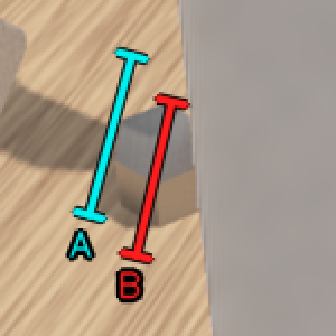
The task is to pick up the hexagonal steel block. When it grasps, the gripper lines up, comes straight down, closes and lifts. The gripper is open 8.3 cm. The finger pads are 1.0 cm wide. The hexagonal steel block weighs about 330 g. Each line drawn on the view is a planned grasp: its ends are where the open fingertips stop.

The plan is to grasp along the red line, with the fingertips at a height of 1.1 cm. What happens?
It's held firmly, and lifts cleanly.
